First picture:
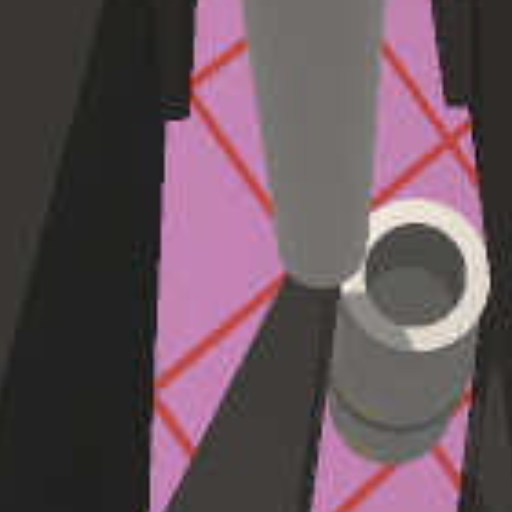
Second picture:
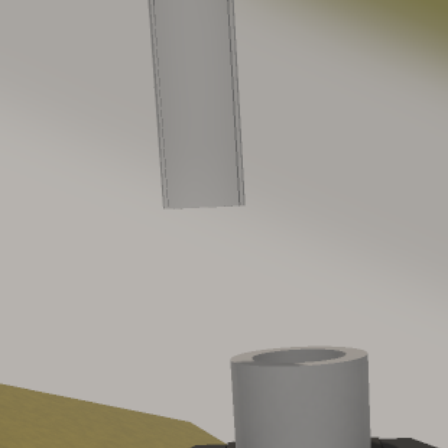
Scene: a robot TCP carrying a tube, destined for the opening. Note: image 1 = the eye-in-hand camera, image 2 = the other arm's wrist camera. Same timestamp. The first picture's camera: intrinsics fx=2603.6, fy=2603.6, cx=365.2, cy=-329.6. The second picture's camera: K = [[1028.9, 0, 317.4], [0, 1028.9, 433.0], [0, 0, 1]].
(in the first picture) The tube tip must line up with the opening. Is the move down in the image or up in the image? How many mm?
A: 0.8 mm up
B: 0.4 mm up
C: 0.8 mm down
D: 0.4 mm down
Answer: C
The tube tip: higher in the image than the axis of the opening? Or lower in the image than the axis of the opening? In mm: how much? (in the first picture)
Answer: 0.8 mm higher
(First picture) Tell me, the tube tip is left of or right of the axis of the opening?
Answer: left
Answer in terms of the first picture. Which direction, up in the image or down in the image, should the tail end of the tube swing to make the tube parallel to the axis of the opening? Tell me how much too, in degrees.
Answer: 0°
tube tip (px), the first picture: (322, 241)
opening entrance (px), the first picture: (415, 274)
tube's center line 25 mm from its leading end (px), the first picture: (320, 195)
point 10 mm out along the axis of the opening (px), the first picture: (418, 259)
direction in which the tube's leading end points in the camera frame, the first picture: [-0.01, 0.36, 0.93]
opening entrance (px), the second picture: (299, 355)
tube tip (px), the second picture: (204, 207)
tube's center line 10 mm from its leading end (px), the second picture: (197, 104)
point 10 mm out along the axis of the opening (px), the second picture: (294, 259)
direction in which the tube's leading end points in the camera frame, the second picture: [0.04, 0.98, 0.21]
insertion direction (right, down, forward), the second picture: [0.04, 0.98, 0.21]
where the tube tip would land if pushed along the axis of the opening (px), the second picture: (214, 360)
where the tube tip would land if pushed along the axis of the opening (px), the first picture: (323, 266)
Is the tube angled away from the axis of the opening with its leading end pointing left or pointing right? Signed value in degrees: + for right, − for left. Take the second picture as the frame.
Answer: 0
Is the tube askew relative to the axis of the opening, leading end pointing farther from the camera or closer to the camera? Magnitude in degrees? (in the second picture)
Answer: 0°
